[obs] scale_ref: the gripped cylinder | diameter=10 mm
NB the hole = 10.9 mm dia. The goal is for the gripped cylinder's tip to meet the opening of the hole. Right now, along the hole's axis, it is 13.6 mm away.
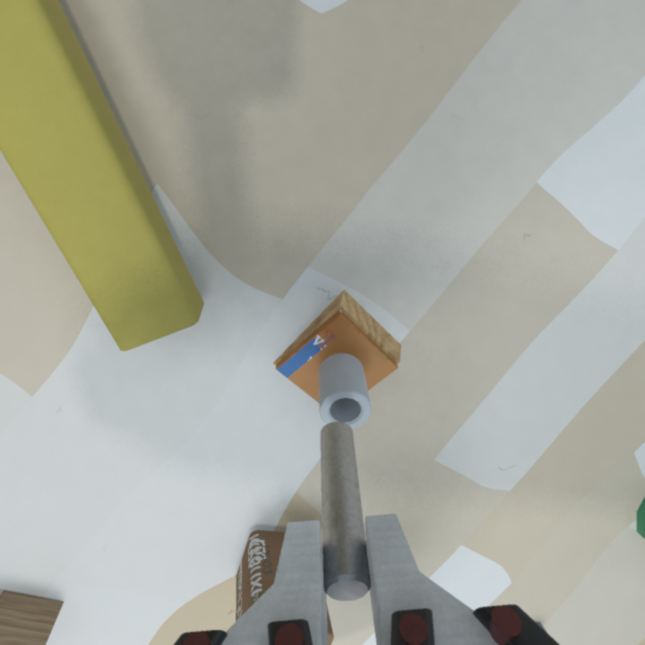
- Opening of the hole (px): [345, 411]
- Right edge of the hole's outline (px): [361, 410]
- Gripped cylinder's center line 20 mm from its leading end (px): [340, 488]
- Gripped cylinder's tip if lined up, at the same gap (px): [348, 440]
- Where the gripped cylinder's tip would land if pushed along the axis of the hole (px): [334, 403]
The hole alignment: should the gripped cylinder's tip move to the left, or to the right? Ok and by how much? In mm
3.6 mm right
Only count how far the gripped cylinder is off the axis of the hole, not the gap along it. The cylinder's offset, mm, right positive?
-3.6 mm
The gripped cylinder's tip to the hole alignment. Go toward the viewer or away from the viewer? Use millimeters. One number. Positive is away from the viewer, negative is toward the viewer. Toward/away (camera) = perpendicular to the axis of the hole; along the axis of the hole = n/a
4.3
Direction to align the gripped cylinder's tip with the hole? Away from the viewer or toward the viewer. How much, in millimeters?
4.3 mm away
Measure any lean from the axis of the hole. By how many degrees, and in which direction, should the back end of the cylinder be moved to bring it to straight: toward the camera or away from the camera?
2°, toward the camera
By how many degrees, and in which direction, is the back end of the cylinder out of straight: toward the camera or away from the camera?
2°, away from the camera
